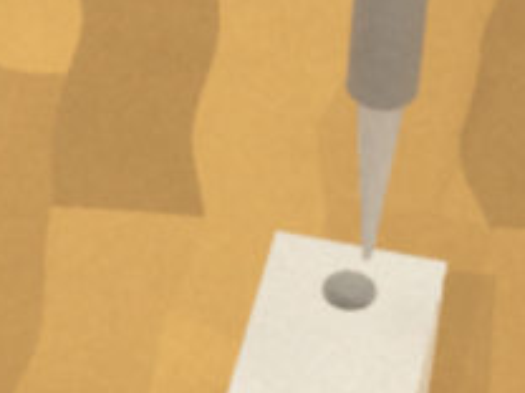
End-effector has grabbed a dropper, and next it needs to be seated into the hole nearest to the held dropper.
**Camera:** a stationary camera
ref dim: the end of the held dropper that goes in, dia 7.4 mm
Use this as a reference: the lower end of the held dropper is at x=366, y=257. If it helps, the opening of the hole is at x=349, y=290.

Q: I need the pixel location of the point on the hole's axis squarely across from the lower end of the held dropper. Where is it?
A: x=352, y=258
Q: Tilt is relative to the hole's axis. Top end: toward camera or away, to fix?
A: toward
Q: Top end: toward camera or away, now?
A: away
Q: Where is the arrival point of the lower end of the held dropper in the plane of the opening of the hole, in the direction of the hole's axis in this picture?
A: x=363, y=290
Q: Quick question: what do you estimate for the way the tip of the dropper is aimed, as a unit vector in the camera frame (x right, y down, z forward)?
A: [0.02, 0.74, 0.67]
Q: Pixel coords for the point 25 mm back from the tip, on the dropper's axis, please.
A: x=377, y=136
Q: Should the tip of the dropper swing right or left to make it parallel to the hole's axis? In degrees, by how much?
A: 1 degree left
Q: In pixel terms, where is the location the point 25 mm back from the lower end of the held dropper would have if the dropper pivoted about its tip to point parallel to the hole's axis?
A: x=378, y=145
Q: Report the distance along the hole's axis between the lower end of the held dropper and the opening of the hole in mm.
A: 7.7 mm
